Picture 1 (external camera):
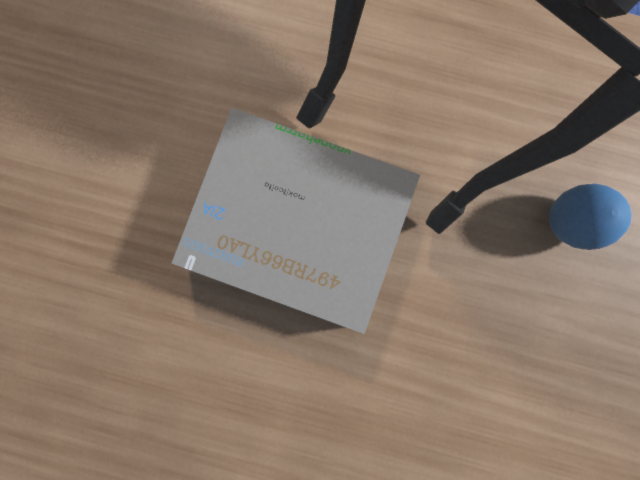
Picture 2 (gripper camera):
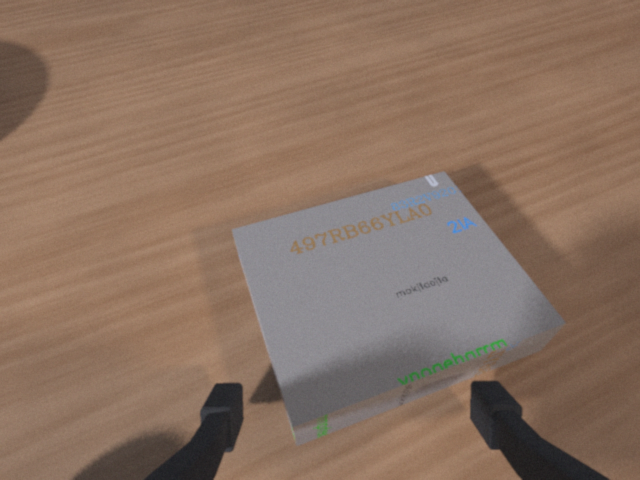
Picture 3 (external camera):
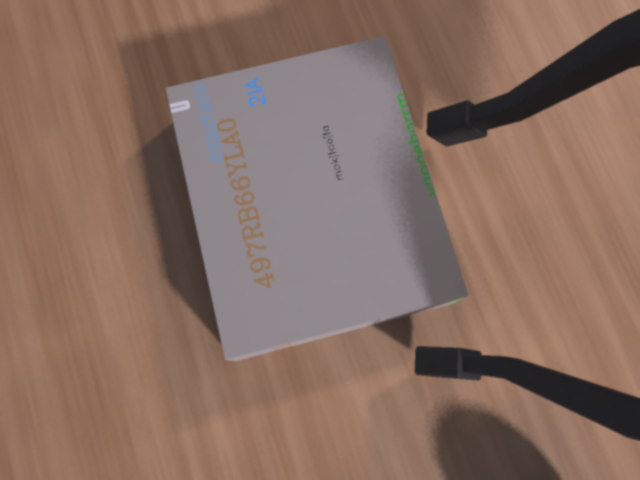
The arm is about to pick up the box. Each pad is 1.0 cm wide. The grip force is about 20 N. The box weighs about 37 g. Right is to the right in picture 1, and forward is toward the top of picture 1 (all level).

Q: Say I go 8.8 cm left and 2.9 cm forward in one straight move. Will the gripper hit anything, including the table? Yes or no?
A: Yes
